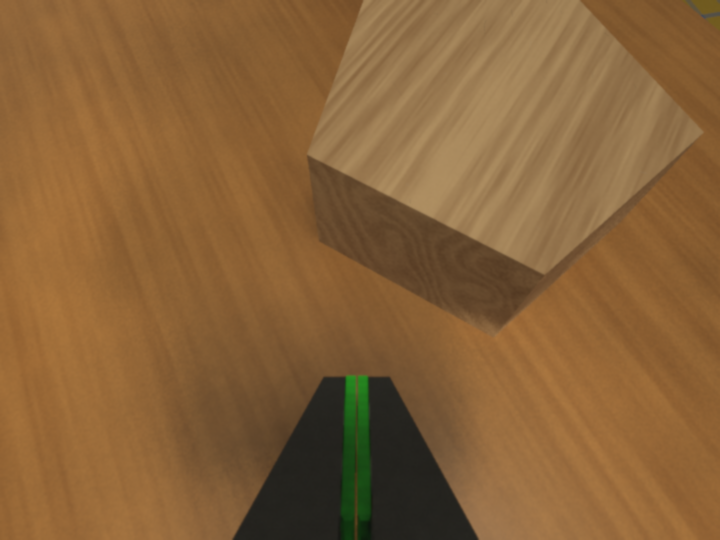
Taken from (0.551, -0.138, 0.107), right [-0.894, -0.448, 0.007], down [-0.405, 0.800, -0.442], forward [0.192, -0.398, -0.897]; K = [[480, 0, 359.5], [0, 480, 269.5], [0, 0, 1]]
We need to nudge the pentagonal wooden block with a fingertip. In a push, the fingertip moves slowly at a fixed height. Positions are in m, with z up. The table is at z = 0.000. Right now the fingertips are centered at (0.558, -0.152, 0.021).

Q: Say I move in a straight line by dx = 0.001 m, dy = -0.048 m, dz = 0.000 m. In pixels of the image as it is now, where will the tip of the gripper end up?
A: (452, 202)

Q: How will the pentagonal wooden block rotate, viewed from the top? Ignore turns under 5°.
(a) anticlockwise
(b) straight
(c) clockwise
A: b

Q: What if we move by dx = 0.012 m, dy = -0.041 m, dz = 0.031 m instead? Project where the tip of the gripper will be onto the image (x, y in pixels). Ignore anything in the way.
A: (408, 95)

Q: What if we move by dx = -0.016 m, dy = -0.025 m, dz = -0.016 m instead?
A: (473, 352)
